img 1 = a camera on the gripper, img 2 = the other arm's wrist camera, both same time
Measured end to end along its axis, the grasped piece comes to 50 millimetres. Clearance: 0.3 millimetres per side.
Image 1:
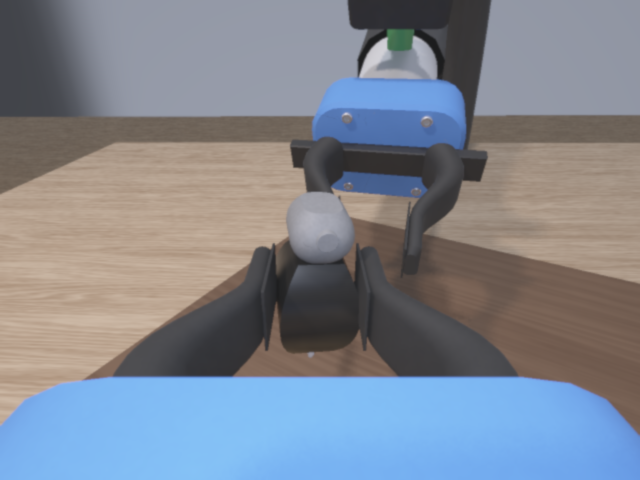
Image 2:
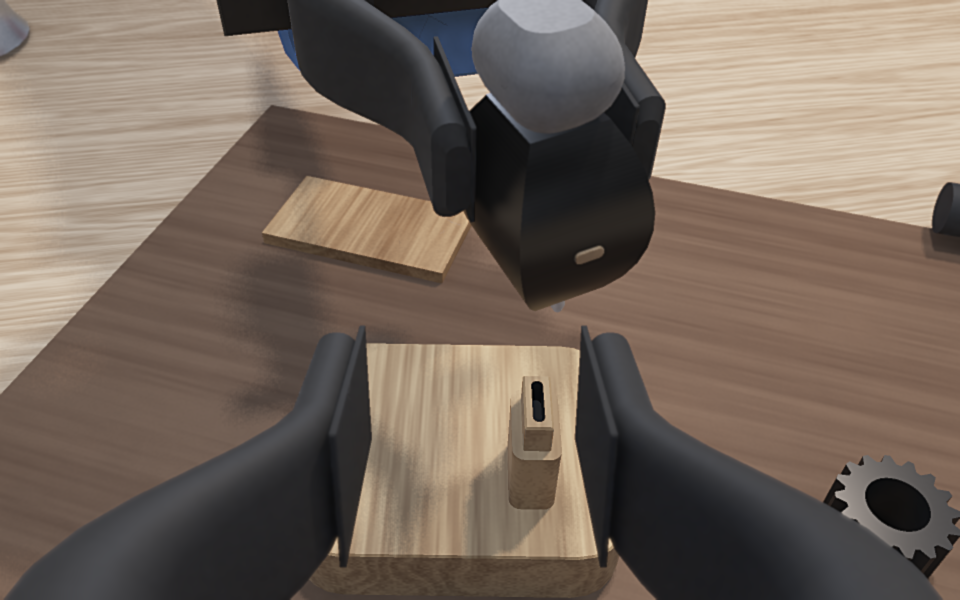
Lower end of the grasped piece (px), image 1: (308, 348)
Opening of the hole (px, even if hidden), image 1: (310, 406)
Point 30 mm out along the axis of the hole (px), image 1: (308, 340)
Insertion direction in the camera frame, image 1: [0.01, 0.89, 0.46]
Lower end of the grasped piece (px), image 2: (549, 298)
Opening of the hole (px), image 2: (538, 401)
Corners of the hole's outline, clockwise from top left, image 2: (530, 381), (542, 381), (545, 421), (533, 421)
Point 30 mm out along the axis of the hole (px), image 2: (550, 284)
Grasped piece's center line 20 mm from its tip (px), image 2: (547, 201)
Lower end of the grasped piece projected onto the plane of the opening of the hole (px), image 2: (538, 401)
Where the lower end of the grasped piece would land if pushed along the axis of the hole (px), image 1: (310, 406)
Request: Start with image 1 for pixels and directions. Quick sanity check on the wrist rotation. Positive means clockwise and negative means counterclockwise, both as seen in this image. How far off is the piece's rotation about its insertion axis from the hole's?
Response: -23°
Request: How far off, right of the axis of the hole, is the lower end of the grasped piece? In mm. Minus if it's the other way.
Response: 0.0
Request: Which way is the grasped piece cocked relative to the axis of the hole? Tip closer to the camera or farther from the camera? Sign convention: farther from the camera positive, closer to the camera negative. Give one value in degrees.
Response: 2
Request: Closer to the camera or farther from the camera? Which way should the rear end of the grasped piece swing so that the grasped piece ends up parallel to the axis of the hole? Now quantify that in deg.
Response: 2 degrees farther
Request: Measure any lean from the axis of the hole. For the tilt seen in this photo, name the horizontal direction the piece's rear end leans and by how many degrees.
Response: Right, 5°
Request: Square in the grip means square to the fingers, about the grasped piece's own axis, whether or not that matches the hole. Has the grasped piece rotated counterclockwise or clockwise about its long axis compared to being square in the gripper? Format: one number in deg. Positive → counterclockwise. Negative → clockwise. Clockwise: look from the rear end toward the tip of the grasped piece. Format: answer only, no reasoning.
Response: 9
